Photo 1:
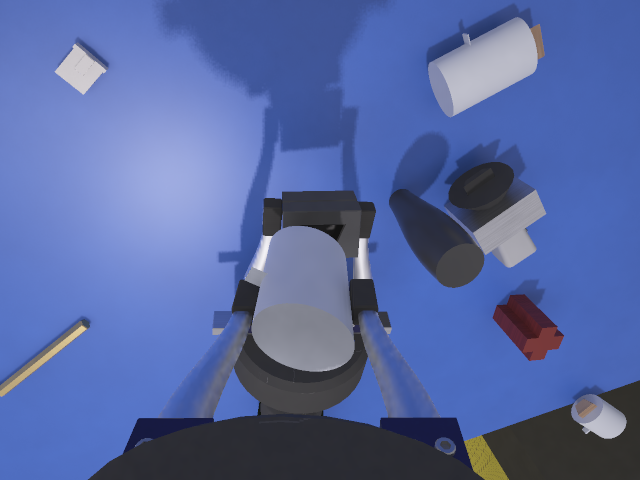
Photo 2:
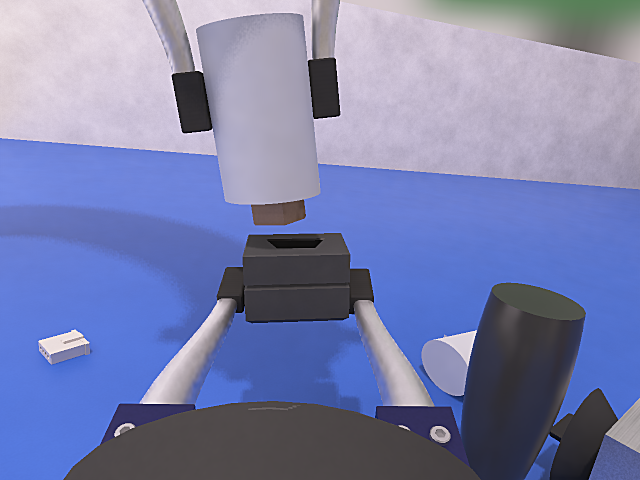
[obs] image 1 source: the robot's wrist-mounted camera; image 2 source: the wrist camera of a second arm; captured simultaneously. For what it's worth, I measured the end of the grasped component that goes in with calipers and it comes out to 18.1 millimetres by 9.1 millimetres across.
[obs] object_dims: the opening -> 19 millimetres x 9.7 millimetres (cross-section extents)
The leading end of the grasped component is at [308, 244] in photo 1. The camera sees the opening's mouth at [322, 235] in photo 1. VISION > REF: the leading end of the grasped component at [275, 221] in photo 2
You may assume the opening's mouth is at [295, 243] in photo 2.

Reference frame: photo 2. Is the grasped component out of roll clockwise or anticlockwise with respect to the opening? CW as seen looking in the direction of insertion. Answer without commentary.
Clockwise

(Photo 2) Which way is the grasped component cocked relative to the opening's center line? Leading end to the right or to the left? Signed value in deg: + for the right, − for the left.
6

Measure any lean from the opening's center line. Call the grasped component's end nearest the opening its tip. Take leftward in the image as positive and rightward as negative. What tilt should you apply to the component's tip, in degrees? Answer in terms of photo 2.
6°
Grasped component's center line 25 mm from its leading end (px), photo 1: [306, 276]
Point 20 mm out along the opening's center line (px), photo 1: [327, 259]
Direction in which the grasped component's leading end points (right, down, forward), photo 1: [0.00, -0.47, 0.88]
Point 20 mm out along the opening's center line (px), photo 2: [295, 184]
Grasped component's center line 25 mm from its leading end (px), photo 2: [265, 145]
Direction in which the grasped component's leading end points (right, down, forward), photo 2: [0.10, 0.95, 0.29]
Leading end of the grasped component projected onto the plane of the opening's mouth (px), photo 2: [276, 243]
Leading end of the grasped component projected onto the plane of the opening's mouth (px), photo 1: [307, 236]
